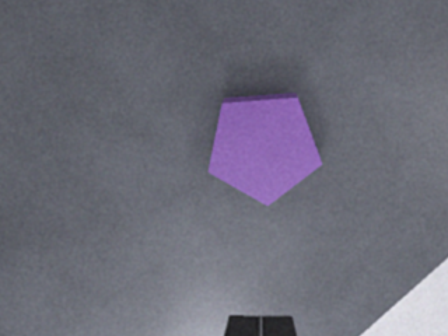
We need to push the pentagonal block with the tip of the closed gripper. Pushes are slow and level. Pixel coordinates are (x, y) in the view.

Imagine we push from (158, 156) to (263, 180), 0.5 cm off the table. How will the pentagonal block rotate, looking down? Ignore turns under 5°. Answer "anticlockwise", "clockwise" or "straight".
anticlockwise
